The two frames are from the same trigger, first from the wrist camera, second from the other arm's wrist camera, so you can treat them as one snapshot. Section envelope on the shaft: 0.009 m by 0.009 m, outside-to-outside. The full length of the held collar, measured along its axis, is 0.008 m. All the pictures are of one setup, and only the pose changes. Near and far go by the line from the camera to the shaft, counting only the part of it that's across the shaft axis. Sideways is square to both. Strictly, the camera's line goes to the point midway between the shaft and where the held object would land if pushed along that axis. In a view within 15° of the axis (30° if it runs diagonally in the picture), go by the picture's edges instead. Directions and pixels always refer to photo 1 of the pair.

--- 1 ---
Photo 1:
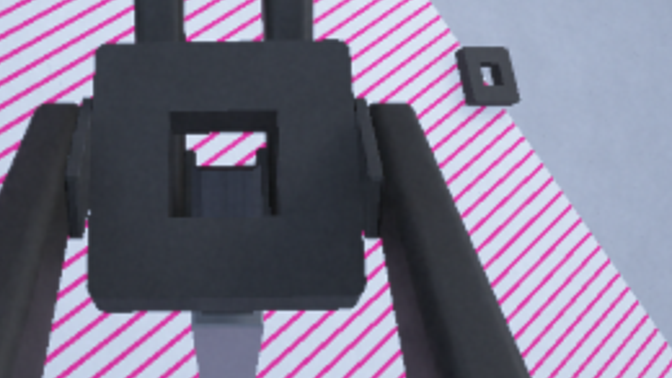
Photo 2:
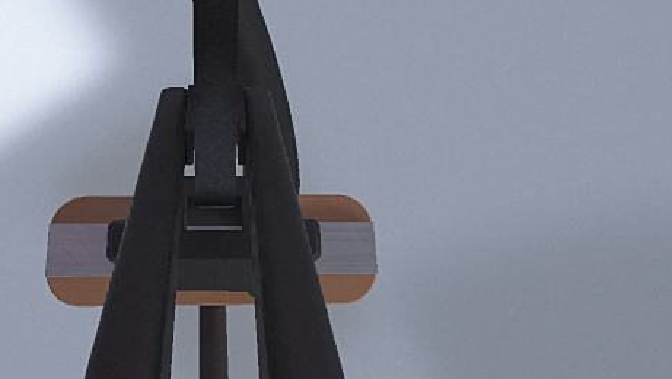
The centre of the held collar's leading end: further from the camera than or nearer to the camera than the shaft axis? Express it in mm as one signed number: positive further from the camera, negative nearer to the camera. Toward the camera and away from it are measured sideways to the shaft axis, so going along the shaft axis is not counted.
0.6

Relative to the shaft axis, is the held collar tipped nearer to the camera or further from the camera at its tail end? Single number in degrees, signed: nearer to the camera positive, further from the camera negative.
0

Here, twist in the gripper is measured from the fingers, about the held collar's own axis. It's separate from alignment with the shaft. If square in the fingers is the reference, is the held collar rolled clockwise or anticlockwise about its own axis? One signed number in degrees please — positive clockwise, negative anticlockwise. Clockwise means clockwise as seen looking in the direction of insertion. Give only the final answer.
-1

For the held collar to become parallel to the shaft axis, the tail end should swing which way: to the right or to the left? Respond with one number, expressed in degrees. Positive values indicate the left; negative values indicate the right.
0

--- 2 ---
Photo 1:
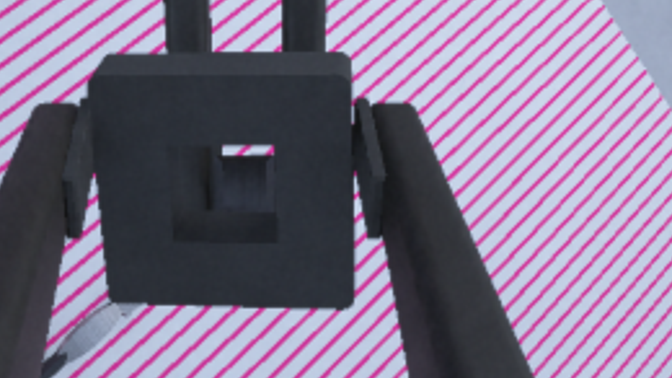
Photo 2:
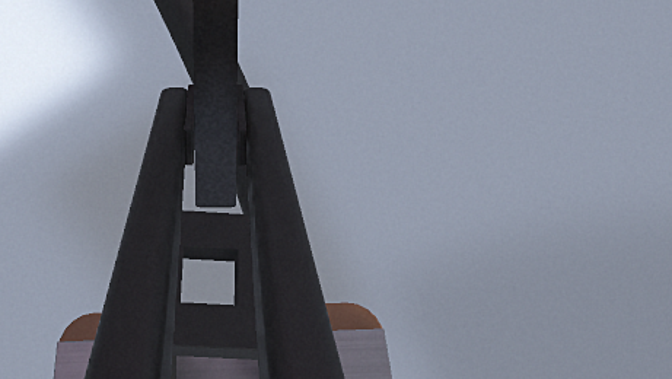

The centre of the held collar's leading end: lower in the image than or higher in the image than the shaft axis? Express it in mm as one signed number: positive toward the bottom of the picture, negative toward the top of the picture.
-1.0

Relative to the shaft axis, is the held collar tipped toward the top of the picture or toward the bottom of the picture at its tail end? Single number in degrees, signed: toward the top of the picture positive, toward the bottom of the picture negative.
-31

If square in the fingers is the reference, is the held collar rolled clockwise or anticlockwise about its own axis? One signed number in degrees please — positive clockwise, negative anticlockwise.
-3

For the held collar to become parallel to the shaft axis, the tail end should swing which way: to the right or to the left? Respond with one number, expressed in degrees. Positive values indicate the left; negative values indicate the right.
-5

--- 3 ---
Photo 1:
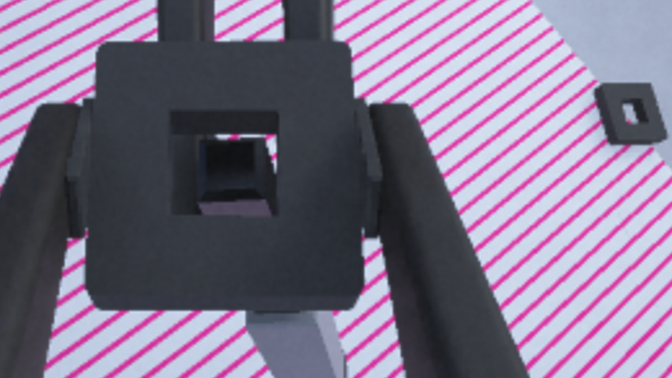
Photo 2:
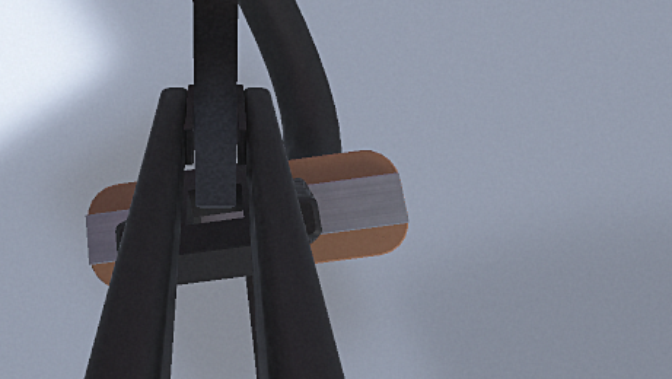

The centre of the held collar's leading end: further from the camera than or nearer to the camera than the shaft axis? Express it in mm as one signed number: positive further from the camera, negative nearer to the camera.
-3.5

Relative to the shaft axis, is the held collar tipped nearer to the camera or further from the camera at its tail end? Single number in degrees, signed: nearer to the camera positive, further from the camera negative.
6

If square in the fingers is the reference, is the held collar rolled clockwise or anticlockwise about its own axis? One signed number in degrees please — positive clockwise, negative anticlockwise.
0

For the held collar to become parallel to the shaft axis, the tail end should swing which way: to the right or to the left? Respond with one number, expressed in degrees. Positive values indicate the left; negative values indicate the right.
7

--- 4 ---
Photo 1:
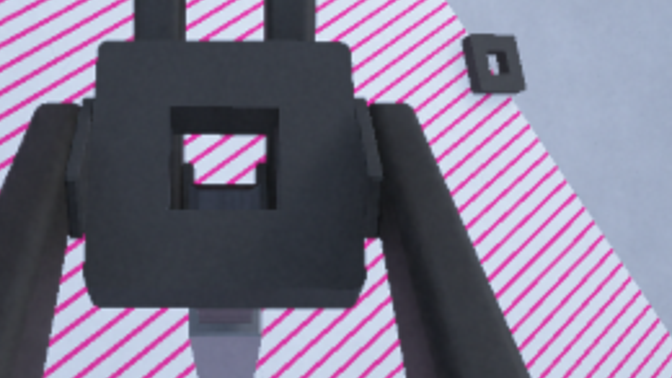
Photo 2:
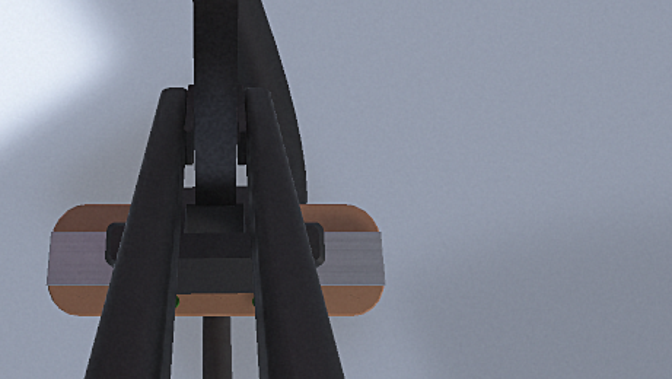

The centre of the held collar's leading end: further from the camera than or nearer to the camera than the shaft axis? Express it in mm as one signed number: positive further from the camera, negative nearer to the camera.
3.5

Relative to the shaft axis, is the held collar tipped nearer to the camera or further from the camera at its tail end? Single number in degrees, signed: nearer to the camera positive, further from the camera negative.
-6

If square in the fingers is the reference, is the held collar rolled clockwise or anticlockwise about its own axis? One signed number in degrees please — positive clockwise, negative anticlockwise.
0

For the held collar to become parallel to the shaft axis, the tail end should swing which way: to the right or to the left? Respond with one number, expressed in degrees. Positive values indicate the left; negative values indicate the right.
1

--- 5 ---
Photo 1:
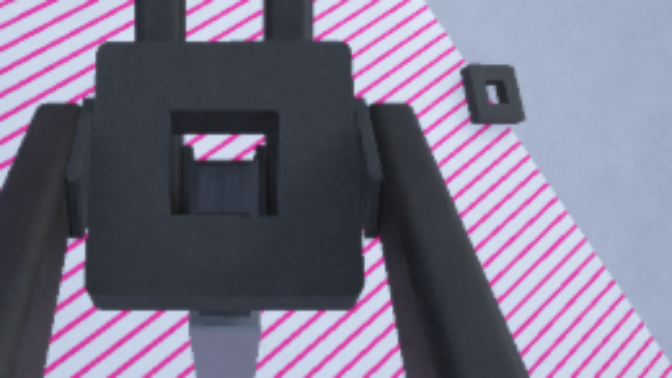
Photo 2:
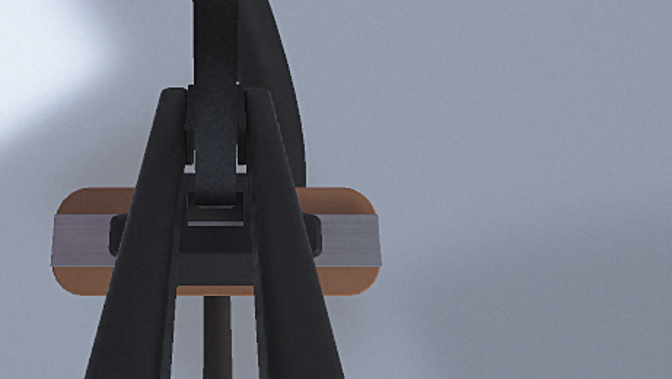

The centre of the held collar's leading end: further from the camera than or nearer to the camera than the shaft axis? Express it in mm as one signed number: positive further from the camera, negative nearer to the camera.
0.0

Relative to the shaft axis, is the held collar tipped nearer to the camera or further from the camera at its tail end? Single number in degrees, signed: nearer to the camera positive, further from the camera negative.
0

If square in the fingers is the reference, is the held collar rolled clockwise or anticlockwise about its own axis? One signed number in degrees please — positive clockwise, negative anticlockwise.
0

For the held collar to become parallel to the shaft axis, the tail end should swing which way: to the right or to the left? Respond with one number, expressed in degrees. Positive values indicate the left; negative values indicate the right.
0

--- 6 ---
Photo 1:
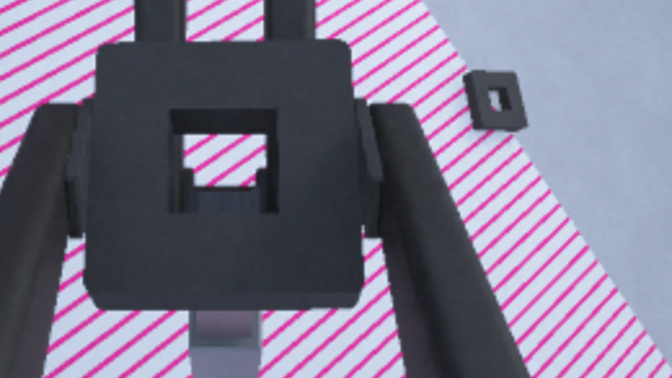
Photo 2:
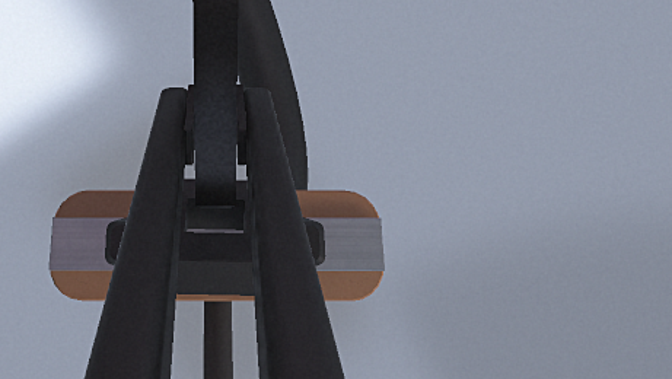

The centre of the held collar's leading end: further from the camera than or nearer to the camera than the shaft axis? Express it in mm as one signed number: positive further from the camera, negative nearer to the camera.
3.7

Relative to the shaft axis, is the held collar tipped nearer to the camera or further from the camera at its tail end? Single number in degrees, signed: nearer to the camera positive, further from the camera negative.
-1

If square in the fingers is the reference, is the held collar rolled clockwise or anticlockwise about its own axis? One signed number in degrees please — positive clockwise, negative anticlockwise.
0

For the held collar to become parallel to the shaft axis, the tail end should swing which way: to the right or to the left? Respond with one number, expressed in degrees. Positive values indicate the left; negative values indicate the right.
-1
